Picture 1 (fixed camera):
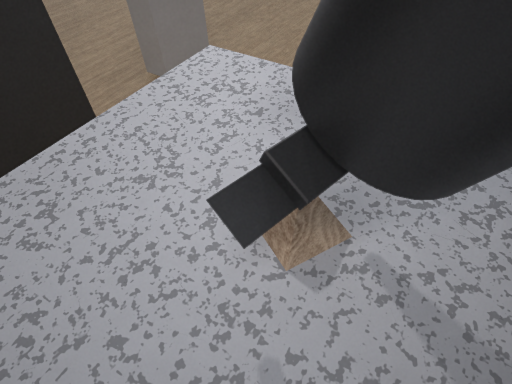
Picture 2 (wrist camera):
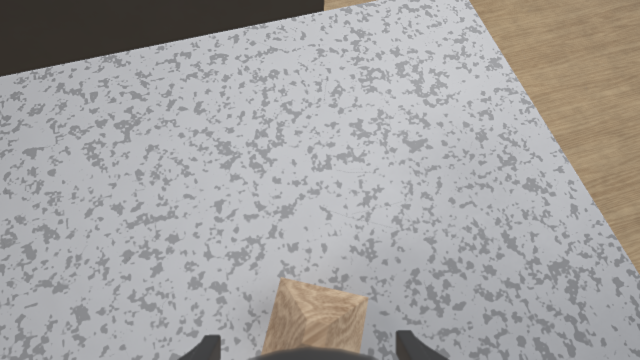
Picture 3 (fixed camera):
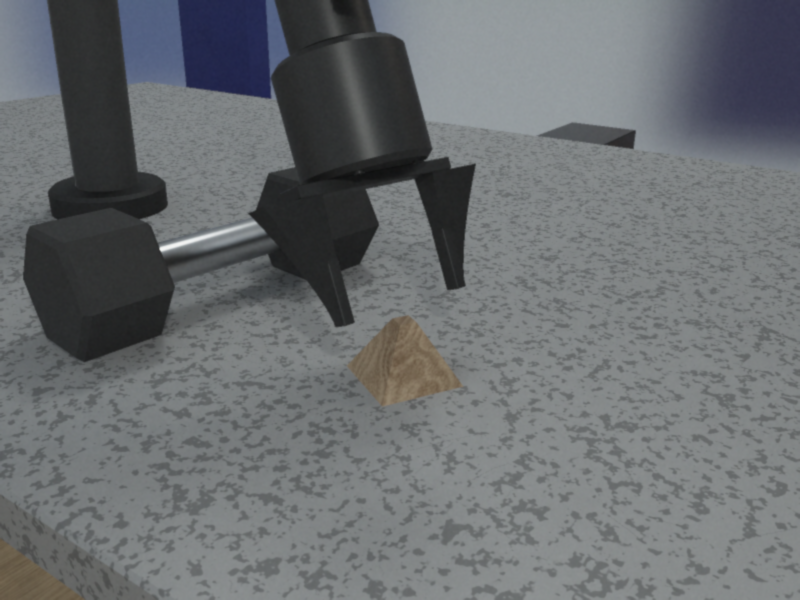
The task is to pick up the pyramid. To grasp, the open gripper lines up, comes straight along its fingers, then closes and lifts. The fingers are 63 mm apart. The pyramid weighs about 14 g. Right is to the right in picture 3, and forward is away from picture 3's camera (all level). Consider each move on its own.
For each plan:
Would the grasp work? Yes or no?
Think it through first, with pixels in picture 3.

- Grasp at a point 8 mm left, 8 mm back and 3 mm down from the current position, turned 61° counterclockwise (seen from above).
Open fingertips: (375, 292) and (399, 348)
Their height above the table: 33 mm
Way in: clear.
Between the pads: nothing. They close 4 mm short of it.
Answer: No

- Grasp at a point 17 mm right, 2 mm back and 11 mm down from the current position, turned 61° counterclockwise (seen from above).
Open fingertips: (424, 302) and (454, 358)
Their height above the table: 25 mm
Way in: clear.
Between the pads: nothing. They close 3 mm to the side of it.
Answer: No
